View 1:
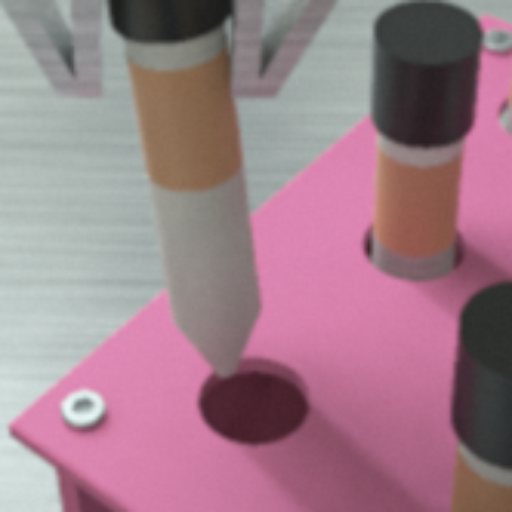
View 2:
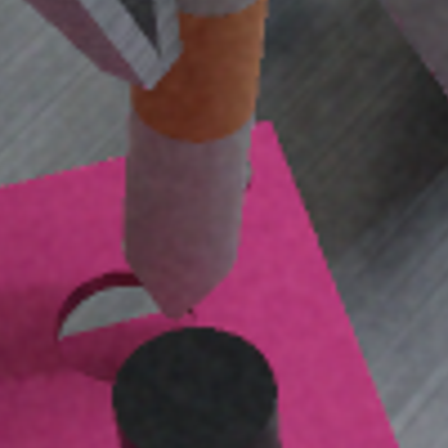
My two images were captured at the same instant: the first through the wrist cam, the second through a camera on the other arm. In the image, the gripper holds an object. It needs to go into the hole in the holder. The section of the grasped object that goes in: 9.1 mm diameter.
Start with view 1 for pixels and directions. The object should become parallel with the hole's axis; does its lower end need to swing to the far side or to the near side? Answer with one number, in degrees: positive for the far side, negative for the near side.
6
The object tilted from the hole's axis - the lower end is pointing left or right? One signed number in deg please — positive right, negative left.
4
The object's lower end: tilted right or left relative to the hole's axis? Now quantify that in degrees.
Right, 4 degrees
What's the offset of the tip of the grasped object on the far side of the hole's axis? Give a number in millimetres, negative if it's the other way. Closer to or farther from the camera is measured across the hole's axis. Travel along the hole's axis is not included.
3.1
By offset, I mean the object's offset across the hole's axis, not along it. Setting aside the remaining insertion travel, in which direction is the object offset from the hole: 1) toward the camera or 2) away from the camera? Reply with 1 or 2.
2
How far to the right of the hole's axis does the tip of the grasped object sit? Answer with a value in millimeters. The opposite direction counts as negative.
-2.8
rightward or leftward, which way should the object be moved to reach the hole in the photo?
rightward
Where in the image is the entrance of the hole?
(254, 400)
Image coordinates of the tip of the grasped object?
(225, 368)
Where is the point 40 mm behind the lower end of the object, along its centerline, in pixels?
(175, 36)
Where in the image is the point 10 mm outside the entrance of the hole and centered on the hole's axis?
(252, 333)
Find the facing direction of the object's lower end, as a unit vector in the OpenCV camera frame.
[0.12, 0.83, 0.54]
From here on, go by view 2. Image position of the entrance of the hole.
(125, 325)
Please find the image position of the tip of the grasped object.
(174, 308)
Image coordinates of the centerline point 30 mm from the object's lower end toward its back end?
(195, 59)
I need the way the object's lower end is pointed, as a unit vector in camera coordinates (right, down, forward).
[-0.17, 0.55, 0.82]
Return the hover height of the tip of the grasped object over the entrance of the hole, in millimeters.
1.3 mm
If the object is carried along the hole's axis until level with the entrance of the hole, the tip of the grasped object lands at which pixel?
(176, 318)
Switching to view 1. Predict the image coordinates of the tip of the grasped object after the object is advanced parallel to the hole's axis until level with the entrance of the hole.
(225, 377)
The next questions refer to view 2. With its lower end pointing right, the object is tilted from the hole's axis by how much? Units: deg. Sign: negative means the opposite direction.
-7
